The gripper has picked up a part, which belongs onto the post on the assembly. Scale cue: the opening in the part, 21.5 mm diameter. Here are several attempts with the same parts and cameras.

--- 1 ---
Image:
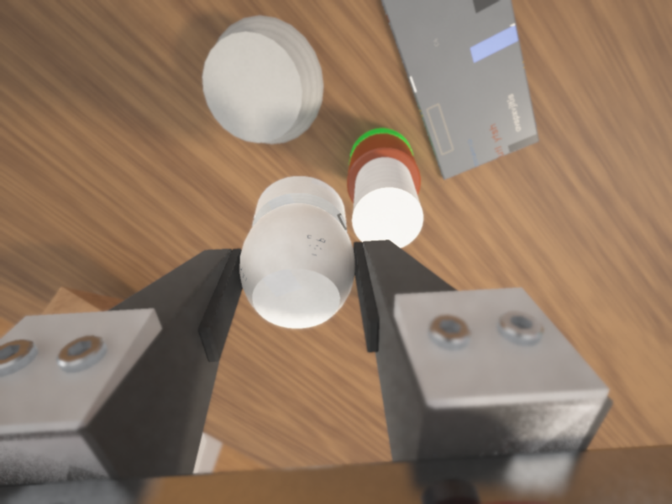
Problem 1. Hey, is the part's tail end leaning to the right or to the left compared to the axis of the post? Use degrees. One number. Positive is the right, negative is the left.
8.1

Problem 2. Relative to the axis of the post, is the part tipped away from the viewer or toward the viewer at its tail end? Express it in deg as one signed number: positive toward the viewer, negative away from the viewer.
-7.3

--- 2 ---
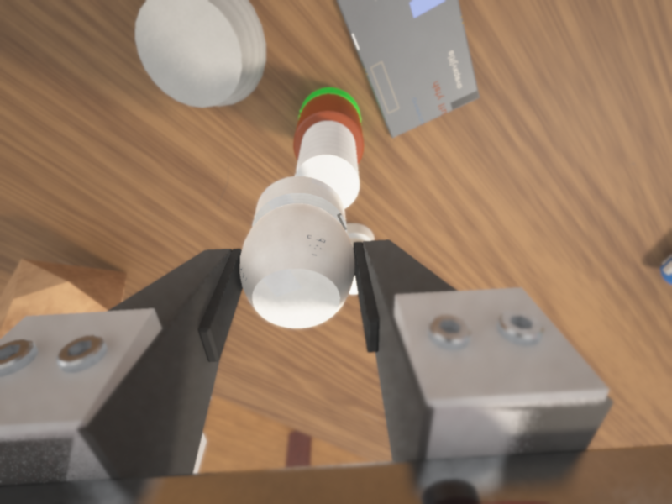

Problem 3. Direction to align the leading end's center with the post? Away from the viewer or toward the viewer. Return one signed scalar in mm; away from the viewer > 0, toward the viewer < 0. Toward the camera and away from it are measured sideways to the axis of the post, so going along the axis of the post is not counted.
-3.5

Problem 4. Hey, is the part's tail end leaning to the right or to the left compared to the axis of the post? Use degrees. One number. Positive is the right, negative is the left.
3.0

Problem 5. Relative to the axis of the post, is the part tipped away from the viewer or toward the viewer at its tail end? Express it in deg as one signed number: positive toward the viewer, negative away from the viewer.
0.5

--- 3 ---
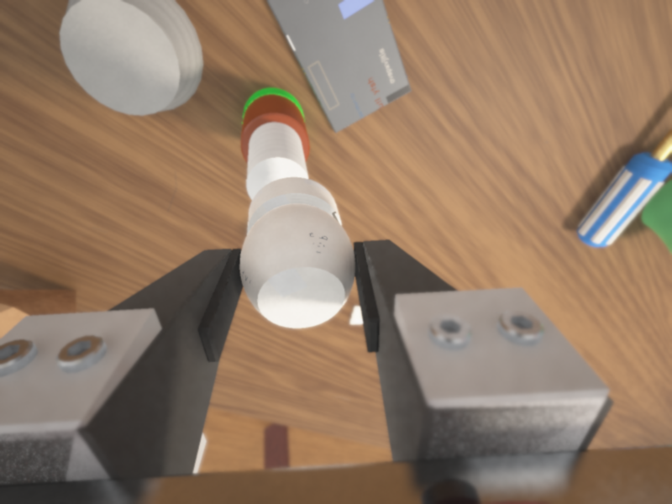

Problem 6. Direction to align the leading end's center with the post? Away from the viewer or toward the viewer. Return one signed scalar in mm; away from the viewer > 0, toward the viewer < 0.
0.5

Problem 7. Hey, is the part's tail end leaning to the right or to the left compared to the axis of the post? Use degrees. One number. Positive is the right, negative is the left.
-0.6

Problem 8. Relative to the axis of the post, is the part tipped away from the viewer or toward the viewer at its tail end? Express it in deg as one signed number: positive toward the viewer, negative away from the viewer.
2.5

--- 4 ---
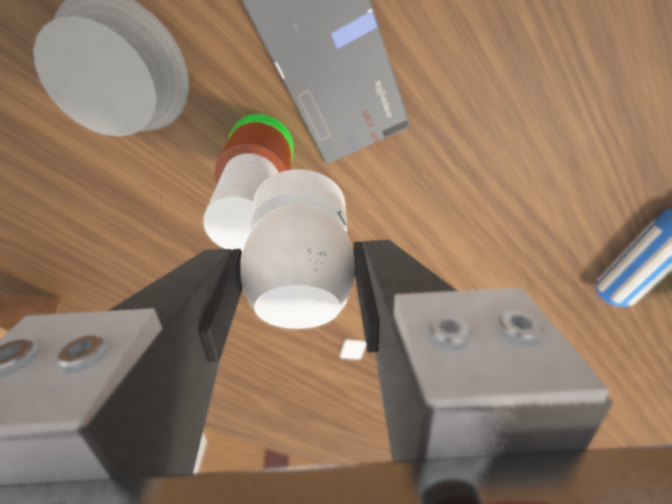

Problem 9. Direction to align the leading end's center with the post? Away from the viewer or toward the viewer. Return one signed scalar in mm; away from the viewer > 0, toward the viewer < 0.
12.9

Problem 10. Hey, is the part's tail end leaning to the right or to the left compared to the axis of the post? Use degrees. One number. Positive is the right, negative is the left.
3.2

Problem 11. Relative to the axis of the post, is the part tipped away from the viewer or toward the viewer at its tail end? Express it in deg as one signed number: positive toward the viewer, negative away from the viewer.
-10.5

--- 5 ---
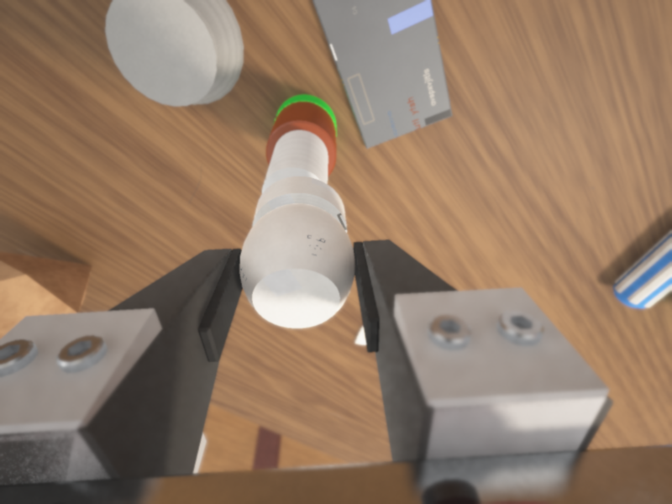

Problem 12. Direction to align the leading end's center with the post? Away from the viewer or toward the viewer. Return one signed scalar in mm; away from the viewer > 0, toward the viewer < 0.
1.1

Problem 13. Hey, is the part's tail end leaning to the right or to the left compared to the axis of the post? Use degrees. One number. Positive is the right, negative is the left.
2.2

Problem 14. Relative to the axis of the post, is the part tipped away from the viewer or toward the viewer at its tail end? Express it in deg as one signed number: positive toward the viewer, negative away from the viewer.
1.3

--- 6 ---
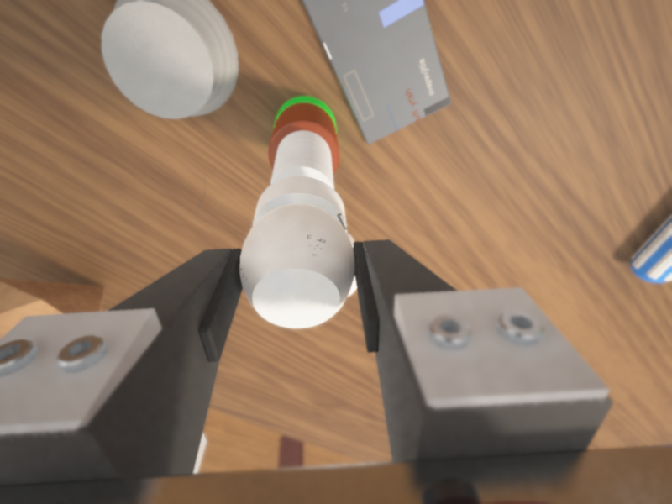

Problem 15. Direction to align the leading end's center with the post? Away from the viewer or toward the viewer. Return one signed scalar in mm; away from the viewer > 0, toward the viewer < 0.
0.0

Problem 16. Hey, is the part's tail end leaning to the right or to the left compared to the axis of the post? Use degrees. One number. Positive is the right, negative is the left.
0.0

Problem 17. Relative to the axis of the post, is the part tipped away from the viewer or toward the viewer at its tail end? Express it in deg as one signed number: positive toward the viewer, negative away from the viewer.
0.0
